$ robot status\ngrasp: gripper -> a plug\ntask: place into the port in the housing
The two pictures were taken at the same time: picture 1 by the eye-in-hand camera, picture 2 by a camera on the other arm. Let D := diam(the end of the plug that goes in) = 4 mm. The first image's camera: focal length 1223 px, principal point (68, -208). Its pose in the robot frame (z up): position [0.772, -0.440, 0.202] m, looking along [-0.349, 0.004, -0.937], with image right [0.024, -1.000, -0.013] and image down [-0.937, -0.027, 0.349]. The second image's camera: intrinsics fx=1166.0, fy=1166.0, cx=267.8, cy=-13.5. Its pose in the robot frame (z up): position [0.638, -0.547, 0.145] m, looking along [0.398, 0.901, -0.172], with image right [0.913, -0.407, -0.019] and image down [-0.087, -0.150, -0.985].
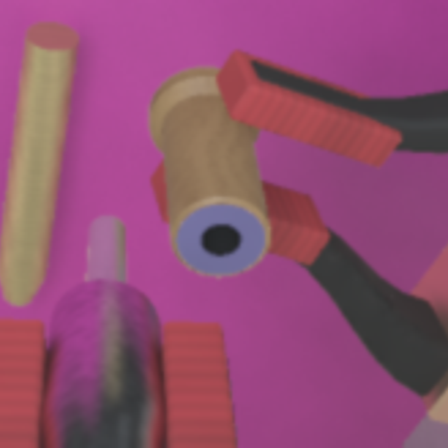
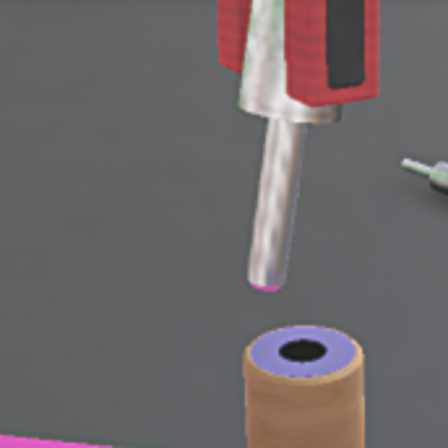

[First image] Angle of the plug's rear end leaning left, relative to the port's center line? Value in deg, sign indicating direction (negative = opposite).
0

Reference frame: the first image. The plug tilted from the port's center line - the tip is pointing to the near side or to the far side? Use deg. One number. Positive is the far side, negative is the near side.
+12

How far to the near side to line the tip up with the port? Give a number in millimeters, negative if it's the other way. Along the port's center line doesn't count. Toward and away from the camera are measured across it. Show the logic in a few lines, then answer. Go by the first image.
The first image: tip at (107, 230), port at (220, 239)
The second image: tip at (264, 285), port at (302, 351)
Let g be the gap along the axis, d the offset away from the first image's camera, and s the offset to the right in the first image
s ≈ -12.1 mm
In the first image it looks -2.2 mm out along the axis: 0.67 g + 0.74 d + 0.05 s = -2.2
In the second image it looks 6.4 mm out along the axis: 0.89 g - 0.24 d - 0.39 s = 6.4
Solving: g = 1.1 mm, d = -3.1 mm
Answer: -3.1

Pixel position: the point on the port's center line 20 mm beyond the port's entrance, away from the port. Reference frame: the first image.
(241, 390)

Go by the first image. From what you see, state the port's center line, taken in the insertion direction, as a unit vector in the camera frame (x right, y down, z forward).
[0.02, -0.36, 0.93]

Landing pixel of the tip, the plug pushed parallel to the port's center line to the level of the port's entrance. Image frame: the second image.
(265, 295)

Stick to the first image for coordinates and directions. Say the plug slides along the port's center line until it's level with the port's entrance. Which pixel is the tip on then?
(107, 223)
